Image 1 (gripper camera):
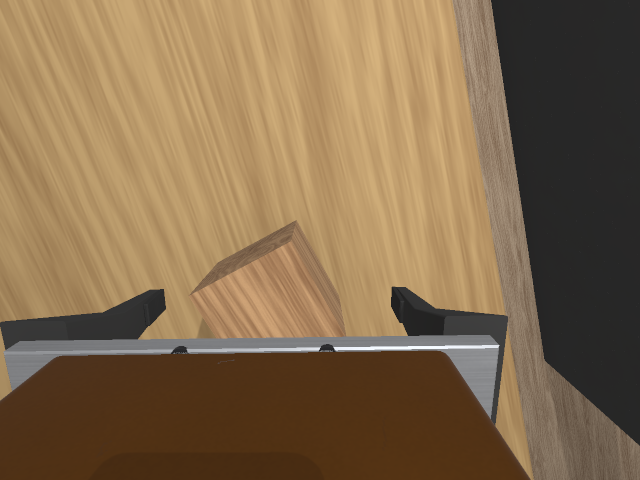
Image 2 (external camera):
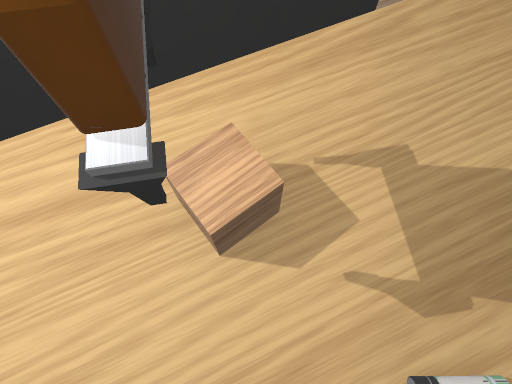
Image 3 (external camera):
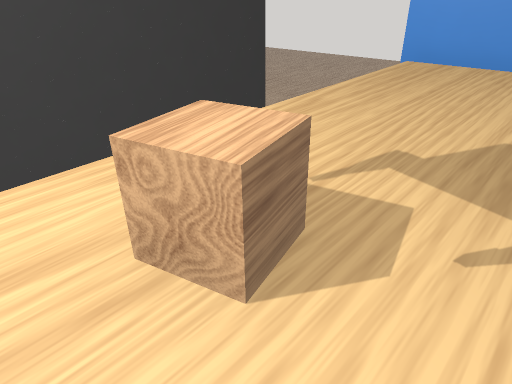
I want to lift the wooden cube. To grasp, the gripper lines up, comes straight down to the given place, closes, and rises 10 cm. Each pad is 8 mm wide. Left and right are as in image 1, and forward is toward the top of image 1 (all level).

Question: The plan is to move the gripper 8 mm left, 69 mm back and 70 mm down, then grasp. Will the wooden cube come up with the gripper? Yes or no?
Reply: No

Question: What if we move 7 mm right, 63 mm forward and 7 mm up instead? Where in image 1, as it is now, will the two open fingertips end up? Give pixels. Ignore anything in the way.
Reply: (159, 131) and (423, 130)

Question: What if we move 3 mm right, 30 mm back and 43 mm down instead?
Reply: (209, 321) and (378, 319)

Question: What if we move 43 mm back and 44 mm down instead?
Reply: (205, 341) and (370, 339)

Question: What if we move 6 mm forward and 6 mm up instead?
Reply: (157, 290) and (395, 287)

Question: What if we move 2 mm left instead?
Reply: (161, 298) and (387, 296)

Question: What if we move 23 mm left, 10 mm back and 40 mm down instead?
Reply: (152, 287) and (329, 285)

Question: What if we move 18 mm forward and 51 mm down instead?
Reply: (200, 227) and (372, 226)

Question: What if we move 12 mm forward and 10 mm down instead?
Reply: (171, 261) and (387, 259)
